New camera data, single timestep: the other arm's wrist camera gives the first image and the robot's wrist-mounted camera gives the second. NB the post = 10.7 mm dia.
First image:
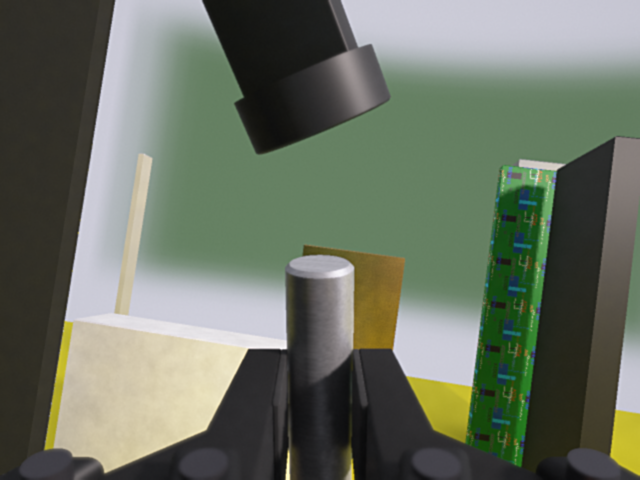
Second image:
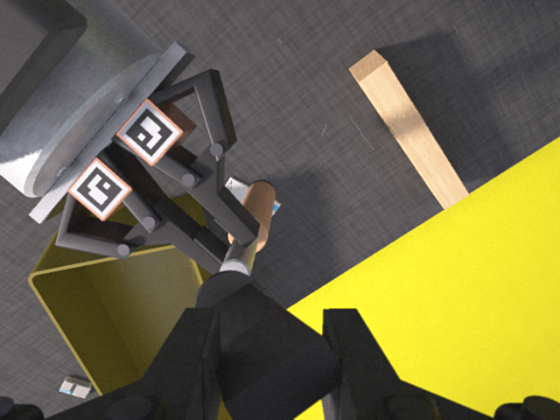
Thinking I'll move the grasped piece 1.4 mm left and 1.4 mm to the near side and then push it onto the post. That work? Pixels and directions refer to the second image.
Not yet. Swing the grasped piece's back end 8.1° left and 20.7° to the far side, pivoting on its leading end. Then make that move, and slide it straight on.
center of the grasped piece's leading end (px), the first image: [323, 126]
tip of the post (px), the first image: [319, 263]
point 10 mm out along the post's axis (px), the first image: [319, 199]
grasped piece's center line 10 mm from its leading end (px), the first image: [296, 61]
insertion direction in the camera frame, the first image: [0.00, 0.97, 0.24]
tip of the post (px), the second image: [234, 274]
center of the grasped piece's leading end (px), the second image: [229, 304]
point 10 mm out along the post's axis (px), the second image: [230, 285]
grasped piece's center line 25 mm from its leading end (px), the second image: [239, 319]
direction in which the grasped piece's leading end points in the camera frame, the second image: [-0.21, 0.05, 0.98]
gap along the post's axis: 20.6 mm
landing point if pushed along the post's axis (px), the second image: [237, 278]
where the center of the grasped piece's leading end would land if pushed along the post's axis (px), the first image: [323, 259]
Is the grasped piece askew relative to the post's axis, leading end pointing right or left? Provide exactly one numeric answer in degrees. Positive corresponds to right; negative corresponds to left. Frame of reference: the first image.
22.1
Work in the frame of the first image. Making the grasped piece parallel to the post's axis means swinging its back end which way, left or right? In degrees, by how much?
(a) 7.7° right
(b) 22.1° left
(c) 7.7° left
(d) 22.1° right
d
